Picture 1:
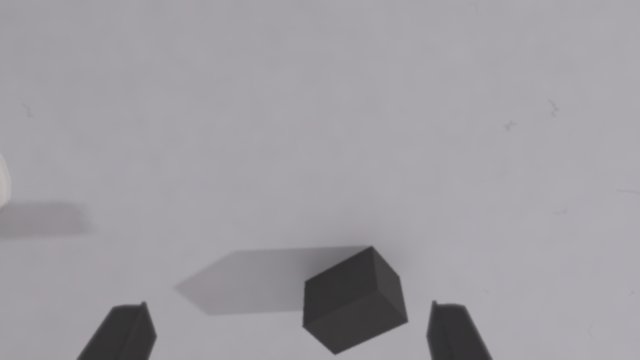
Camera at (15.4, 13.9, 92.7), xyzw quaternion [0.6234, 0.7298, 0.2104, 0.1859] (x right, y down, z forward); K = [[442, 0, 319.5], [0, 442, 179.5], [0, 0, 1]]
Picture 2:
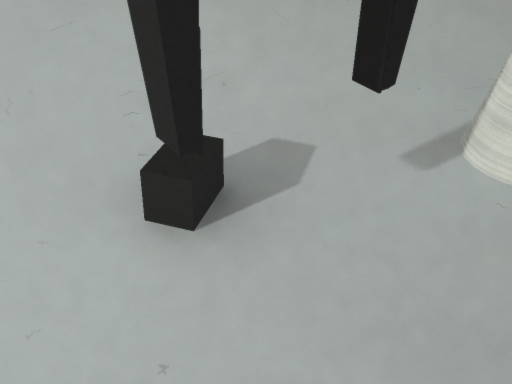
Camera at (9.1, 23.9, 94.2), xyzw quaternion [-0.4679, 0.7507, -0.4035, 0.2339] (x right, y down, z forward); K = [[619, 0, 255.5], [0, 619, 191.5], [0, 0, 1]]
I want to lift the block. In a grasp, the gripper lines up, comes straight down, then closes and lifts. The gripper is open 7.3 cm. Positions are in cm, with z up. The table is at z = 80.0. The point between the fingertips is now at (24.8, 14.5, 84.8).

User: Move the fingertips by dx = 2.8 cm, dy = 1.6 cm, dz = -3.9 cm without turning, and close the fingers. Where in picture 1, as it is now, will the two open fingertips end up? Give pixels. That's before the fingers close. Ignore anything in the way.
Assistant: (233, 289) and (429, 288)

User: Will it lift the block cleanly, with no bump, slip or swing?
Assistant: Yes
